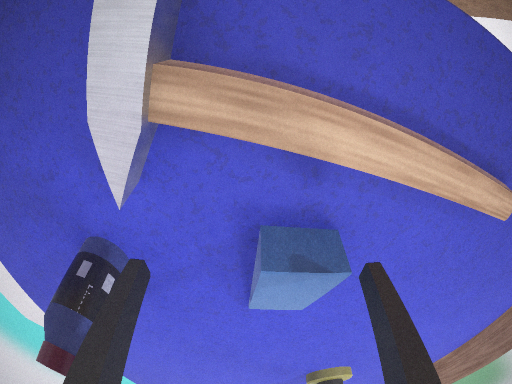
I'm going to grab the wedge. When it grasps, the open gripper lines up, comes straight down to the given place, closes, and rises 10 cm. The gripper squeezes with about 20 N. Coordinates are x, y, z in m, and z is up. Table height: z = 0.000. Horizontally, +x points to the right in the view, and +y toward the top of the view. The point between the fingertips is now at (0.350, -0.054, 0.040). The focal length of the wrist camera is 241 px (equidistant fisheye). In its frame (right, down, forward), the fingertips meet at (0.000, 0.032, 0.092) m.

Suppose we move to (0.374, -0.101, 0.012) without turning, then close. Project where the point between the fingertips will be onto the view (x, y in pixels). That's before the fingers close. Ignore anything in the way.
(293, 280)

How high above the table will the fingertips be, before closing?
0.012 m

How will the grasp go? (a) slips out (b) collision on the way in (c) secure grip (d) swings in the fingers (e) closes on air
c
